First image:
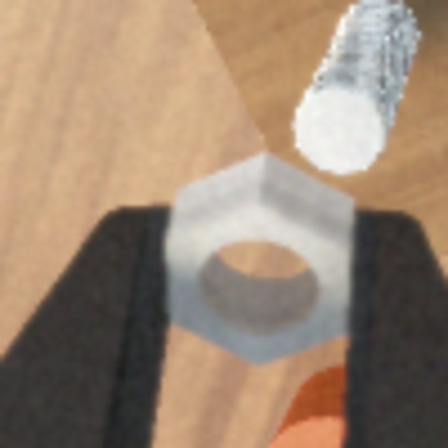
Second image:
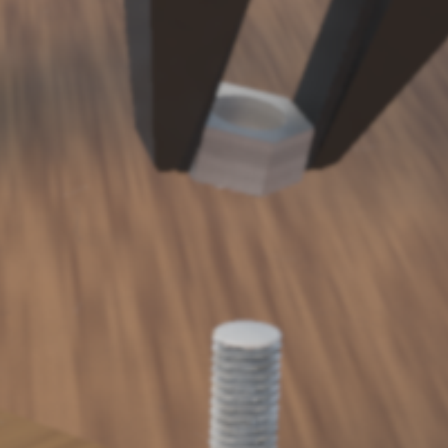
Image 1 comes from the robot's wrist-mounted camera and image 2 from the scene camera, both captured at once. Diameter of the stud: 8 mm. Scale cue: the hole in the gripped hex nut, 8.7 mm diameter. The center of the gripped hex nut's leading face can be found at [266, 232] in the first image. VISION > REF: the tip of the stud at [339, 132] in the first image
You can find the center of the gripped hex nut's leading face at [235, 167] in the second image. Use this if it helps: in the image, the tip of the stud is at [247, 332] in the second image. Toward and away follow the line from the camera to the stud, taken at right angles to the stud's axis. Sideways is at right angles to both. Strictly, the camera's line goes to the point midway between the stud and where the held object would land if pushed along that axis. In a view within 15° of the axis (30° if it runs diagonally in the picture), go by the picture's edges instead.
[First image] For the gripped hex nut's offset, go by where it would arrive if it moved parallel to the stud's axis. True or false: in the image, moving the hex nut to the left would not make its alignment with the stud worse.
False
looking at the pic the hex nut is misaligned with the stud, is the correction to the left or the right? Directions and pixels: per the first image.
to the right
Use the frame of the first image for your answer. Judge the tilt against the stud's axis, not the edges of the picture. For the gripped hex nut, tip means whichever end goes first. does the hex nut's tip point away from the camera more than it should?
no
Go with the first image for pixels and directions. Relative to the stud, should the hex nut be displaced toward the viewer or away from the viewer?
Toward the viewer
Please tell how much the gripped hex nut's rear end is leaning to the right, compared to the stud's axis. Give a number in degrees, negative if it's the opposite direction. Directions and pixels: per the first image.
9
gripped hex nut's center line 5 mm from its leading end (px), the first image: [260, 273]
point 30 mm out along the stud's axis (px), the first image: [278, 281]
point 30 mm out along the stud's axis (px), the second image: [257, 75]
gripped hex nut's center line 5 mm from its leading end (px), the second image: [244, 126]
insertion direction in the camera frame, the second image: [-0.05, 0.95, 0.29]
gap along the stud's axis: 19.9 mm
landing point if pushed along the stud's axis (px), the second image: [229, 337]
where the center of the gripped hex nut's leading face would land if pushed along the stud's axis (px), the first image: [308, 139]
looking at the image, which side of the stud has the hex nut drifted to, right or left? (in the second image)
left
